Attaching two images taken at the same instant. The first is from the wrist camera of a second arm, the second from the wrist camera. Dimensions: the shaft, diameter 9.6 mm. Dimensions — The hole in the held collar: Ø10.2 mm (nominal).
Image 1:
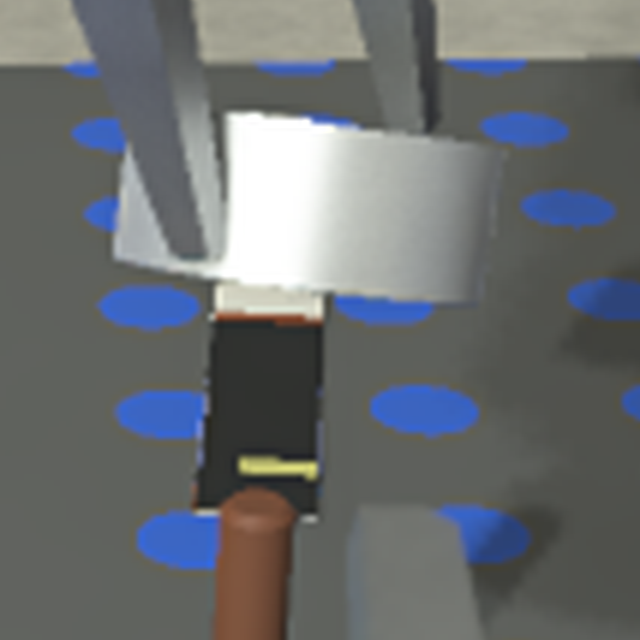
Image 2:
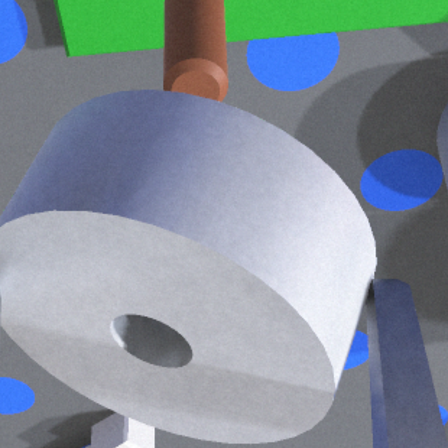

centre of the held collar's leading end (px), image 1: [295, 279]
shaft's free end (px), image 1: [257, 503]
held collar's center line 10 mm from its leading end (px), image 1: [307, 194]
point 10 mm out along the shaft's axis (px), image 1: [262, 432]
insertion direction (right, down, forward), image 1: [0.00, 0.84, 0.55]
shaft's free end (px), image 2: [195, 91]
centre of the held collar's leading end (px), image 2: [203, 225]
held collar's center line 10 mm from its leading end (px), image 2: [175, 287]
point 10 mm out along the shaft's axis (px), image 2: [196, 135]
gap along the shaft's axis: 31.7 mm
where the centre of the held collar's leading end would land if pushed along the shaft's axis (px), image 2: [200, 70]
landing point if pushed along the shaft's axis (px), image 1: [280, 513]
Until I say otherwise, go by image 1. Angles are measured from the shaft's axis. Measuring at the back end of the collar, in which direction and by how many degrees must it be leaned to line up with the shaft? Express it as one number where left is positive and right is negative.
+4°
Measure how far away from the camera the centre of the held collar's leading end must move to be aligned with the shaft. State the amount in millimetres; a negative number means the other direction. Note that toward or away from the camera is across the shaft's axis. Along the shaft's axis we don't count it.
+2.4
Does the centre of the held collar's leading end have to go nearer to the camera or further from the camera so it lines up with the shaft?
further
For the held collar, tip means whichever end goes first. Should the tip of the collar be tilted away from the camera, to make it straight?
Yes
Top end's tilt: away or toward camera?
away
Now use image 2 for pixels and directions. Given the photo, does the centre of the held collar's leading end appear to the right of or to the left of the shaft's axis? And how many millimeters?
0.7 mm right
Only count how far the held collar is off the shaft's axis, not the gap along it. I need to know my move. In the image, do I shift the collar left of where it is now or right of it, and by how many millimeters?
Left of it, 0.7 mm
